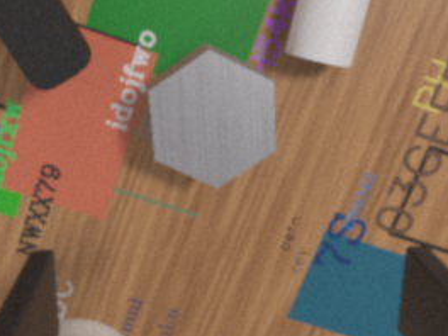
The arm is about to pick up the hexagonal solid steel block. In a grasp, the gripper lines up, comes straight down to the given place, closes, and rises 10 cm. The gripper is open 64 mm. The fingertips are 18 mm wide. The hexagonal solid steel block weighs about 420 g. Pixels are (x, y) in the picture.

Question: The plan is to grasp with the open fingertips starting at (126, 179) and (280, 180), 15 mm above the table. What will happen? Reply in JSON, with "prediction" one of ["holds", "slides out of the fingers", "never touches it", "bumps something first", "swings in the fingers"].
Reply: {"prediction": "slides out of the fingers"}
